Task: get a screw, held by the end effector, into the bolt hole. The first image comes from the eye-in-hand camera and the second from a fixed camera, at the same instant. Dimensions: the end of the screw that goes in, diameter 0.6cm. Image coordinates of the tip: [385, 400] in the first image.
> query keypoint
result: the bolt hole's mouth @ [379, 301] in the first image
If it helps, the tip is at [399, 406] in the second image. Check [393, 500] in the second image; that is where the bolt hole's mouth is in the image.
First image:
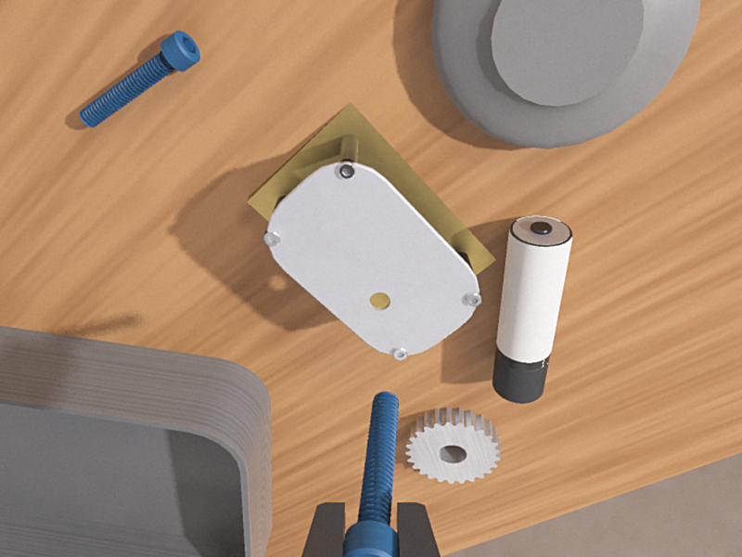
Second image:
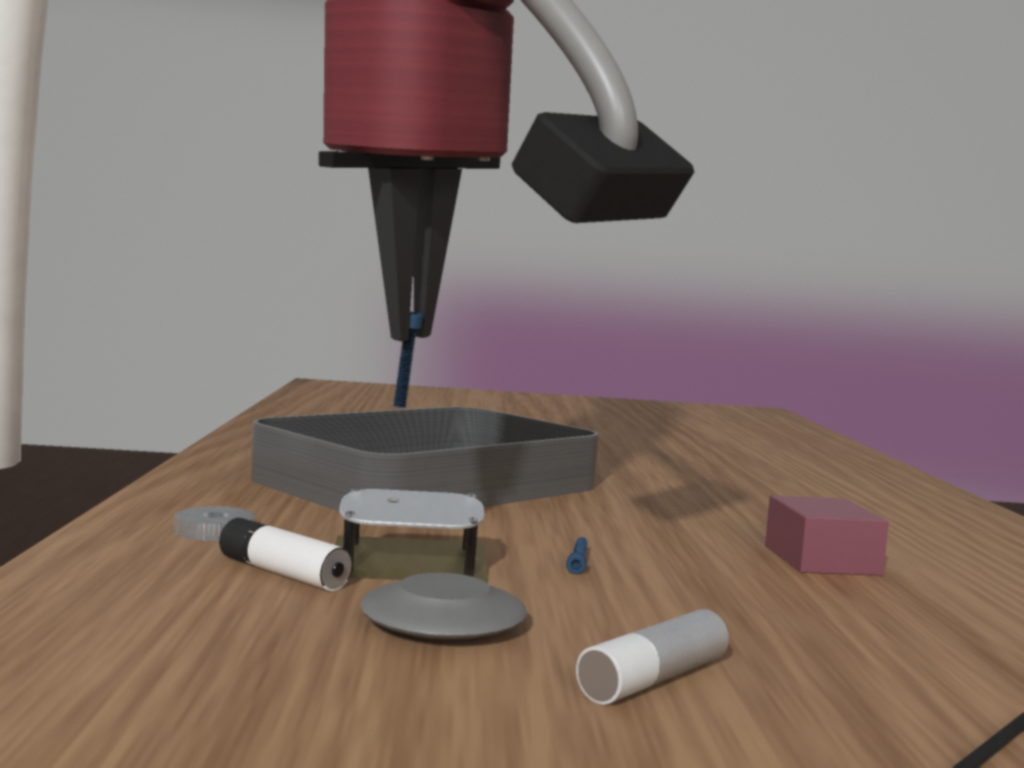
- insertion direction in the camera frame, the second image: [-0.08, 0.96, 0.26]
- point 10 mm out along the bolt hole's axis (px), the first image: [380, 320]
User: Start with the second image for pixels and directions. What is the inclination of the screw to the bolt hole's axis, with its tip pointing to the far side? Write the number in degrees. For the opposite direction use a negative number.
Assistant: -3
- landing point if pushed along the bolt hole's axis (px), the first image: [381, 298]
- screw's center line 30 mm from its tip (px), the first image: [375, 510]
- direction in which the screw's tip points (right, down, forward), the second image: [-0.15, 0.97, 0.20]
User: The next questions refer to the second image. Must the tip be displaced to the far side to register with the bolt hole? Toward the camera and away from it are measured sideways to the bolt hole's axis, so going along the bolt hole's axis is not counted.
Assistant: yes
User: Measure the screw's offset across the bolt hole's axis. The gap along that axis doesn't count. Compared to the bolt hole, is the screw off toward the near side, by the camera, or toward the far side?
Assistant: Toward the near side, 1.3 mm.
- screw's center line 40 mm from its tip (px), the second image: [411, 317]
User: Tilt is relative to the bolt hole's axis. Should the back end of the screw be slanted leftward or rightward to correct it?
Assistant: It should be slanted leftward.
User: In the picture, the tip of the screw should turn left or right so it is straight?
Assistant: right
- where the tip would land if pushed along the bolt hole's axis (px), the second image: [394, 501]
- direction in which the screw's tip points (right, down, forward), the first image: [0.09, -0.46, 0.88]
